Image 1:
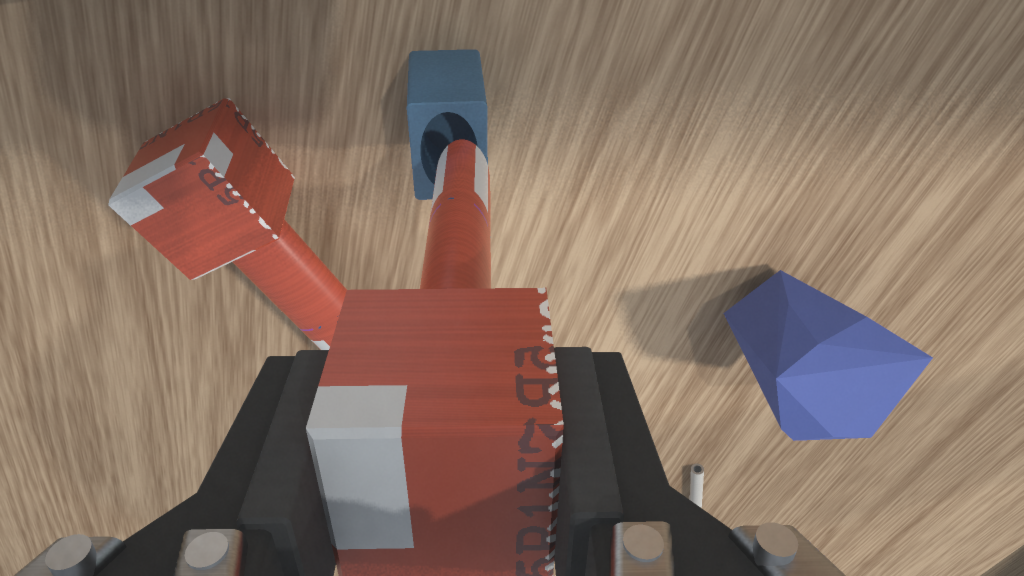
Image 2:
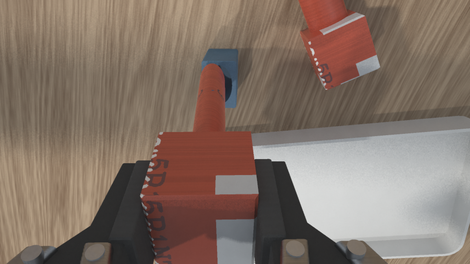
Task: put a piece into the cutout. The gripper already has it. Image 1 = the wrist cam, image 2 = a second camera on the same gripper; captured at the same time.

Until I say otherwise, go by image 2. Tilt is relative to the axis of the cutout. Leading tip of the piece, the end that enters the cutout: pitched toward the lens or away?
Toward the lens

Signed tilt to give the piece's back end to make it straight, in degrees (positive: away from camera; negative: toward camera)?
-6°

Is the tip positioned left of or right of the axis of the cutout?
Left

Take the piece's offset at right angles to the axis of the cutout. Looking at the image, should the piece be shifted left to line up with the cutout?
No

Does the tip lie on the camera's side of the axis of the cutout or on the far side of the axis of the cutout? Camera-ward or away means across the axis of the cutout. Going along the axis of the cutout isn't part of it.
Camera's side

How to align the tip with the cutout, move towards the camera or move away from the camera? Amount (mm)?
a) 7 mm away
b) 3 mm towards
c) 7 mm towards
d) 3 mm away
d

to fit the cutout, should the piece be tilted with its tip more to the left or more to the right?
right

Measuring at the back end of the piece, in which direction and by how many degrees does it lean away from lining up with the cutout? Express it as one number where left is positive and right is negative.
-6°
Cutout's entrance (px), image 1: [449, 153]
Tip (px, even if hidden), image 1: [463, 179]
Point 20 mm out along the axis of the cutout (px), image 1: [451, 194]
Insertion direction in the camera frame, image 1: [-0.09, -0.66, 0.74]
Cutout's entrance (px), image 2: [219, 85]
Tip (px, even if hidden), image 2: [212, 82]
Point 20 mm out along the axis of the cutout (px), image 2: [216, 96]
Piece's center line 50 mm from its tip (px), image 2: [209, 128]
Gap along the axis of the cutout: 7 mm
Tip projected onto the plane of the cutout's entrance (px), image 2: [213, 78]
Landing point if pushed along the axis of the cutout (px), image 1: [462, 166]
